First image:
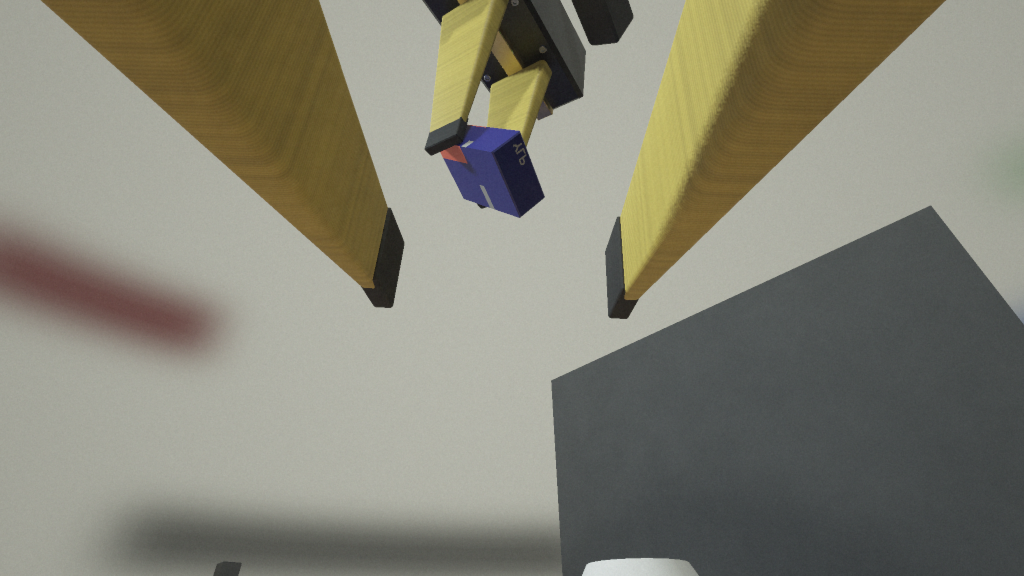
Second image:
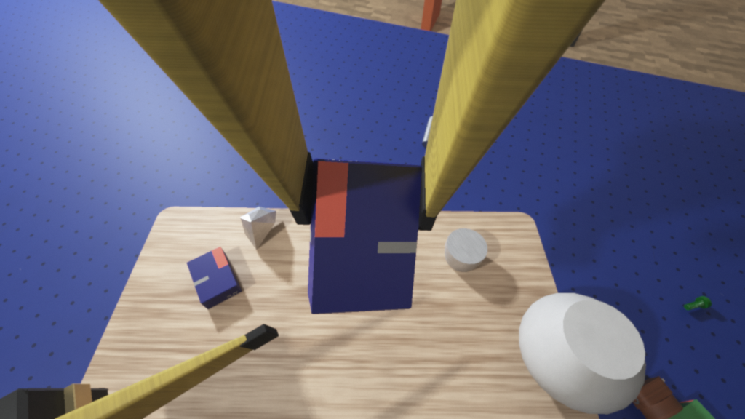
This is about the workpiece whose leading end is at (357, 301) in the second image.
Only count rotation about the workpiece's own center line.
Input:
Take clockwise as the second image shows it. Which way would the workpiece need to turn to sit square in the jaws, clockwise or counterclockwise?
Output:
Clockwise
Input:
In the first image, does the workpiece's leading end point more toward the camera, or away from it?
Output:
Toward
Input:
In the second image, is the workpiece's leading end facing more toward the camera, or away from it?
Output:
Away
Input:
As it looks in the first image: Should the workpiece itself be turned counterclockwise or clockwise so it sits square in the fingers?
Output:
Counterclockwise
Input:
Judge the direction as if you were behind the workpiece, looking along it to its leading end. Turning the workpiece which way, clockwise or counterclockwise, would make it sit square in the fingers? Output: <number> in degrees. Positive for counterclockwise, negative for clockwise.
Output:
-16.9
